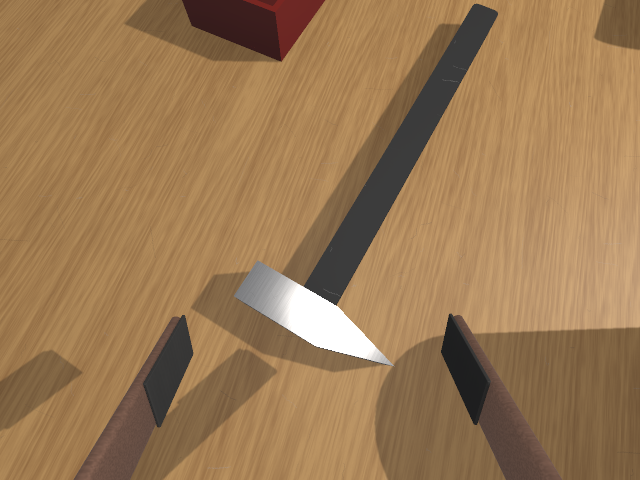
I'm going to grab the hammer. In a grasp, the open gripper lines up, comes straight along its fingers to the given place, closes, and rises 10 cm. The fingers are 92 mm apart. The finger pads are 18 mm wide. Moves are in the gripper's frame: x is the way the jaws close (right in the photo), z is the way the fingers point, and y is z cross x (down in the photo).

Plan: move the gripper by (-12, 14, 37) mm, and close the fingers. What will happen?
It slips out of the fingers as they lift.
